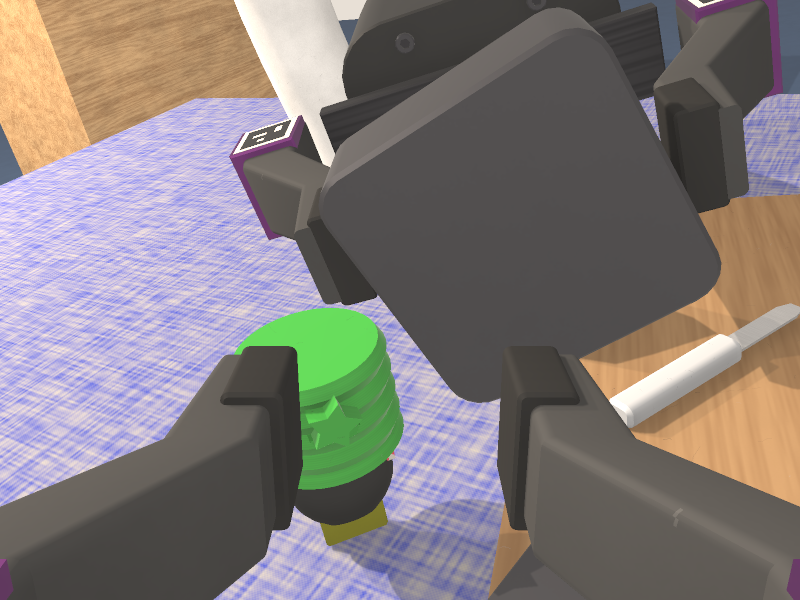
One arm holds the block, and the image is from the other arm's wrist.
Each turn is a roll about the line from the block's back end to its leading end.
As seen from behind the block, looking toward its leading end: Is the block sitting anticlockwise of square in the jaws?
no
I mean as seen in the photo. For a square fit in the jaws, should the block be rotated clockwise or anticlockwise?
clockwise
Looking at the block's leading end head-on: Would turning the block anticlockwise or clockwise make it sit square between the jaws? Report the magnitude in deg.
16° clockwise
